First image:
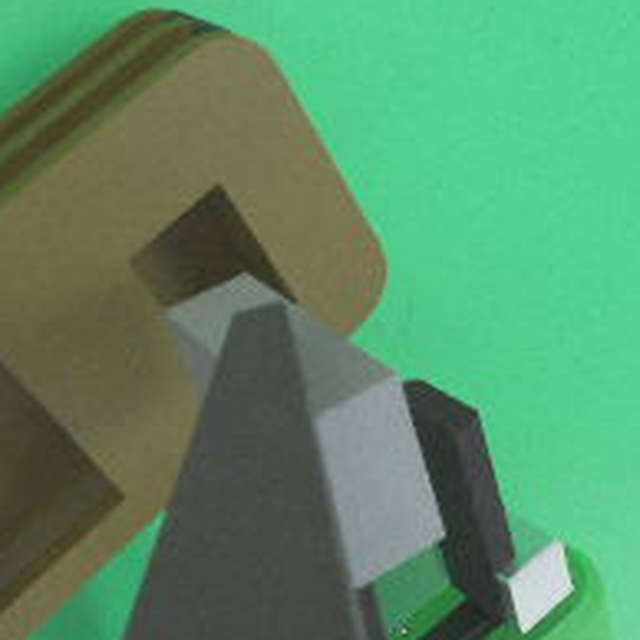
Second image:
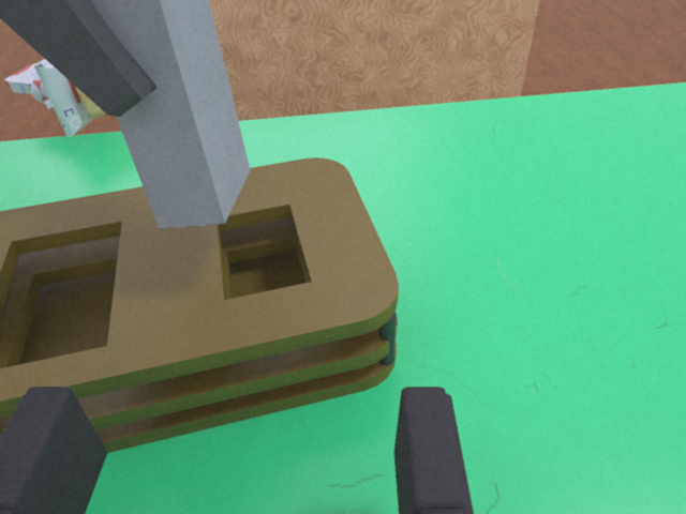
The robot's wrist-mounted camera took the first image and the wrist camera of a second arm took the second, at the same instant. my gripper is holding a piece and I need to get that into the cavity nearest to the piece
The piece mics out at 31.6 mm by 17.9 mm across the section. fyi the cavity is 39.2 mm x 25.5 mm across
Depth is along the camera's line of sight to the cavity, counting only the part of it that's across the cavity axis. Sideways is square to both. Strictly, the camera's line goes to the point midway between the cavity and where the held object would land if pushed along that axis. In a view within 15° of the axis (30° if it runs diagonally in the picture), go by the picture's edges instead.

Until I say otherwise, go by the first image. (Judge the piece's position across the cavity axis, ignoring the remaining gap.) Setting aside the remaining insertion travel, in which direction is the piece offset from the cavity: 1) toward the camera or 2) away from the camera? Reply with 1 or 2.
1
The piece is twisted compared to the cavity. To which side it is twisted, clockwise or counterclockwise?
Clockwise
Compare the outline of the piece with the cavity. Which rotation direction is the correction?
Counterclockwise
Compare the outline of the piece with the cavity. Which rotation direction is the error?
Clockwise
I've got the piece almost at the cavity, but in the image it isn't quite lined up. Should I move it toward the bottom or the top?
top
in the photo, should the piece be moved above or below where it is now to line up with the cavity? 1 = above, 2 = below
1
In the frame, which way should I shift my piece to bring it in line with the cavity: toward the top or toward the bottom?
top
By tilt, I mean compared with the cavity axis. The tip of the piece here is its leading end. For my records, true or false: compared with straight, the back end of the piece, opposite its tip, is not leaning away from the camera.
True
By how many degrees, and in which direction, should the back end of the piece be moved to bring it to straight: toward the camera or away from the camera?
9°, away from the camera
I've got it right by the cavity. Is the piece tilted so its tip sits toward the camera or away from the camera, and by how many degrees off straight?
Tip away from the camera, 9°
